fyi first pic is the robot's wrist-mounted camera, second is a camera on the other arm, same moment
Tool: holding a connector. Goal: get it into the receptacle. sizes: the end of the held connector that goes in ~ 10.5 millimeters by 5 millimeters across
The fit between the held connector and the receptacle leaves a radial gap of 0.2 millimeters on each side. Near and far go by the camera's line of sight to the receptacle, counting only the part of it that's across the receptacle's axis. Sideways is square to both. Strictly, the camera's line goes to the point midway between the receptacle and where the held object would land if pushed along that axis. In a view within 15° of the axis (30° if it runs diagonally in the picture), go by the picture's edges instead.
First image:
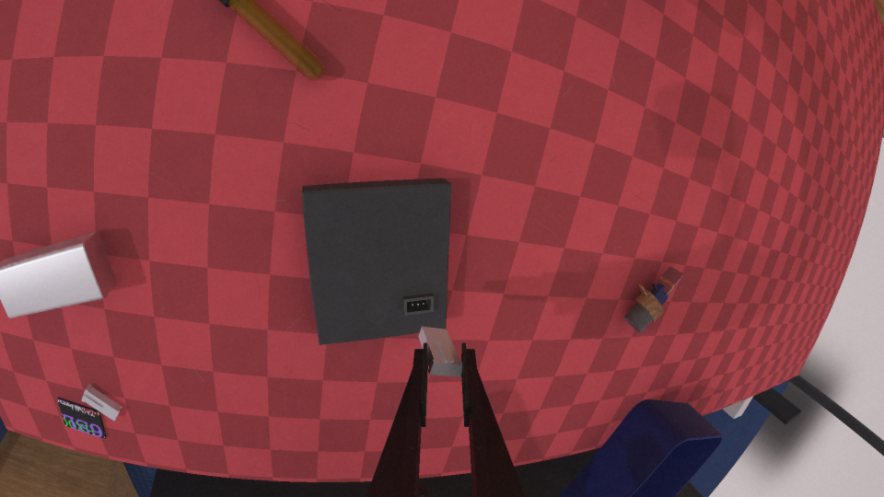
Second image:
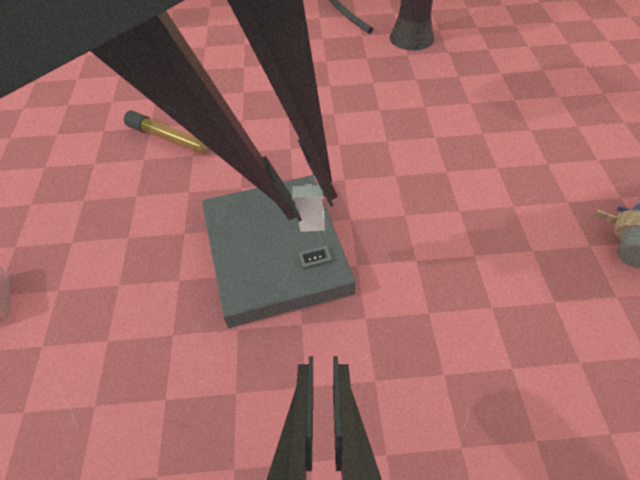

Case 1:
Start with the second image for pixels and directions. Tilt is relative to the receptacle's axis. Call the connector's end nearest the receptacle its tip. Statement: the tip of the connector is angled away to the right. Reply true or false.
true
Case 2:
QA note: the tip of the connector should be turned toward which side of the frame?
Left
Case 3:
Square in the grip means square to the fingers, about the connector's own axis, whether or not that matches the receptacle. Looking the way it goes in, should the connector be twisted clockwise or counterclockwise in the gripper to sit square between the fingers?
It should be twisted counterclockwise in the gripper.
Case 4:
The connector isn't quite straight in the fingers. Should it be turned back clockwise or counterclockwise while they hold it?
It should be turned back counterclockwise, 18 degrees.
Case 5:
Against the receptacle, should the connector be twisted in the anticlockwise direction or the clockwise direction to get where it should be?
anticlockwise
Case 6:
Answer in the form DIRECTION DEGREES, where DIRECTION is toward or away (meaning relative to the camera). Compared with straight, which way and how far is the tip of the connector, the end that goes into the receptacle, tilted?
away 2
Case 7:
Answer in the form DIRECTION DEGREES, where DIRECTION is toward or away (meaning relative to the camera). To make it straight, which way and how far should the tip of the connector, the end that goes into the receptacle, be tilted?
toward 2
